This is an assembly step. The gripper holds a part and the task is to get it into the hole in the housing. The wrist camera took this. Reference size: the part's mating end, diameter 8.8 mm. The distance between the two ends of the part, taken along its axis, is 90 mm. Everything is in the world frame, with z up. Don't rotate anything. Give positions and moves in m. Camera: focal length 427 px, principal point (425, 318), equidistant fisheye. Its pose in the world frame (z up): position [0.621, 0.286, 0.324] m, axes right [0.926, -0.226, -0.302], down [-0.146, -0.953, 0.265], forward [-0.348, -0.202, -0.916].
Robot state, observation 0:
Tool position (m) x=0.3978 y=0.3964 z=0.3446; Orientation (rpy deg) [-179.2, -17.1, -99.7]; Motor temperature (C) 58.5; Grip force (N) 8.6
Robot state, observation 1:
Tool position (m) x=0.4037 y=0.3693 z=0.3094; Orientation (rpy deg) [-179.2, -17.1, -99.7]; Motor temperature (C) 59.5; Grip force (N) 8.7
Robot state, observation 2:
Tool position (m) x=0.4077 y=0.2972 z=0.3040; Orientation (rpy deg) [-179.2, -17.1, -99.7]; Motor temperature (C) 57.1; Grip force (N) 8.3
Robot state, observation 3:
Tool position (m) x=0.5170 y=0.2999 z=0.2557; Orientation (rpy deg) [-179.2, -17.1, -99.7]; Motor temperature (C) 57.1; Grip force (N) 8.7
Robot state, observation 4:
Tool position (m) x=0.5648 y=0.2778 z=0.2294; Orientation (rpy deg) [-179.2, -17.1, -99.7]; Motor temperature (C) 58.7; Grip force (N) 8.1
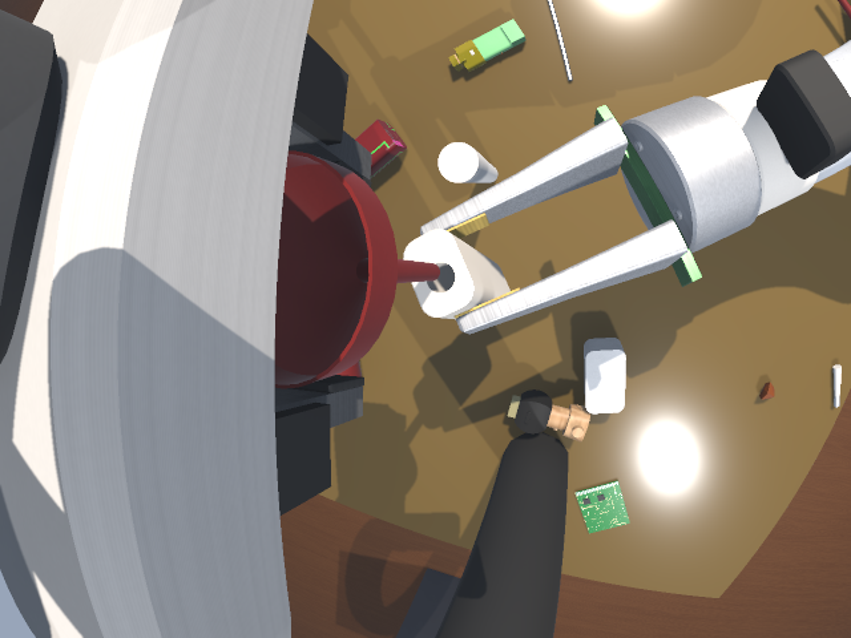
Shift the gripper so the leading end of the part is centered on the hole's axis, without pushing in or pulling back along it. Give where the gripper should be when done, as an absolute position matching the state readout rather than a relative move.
x=0.5670 y=0.2756 z=0.2302
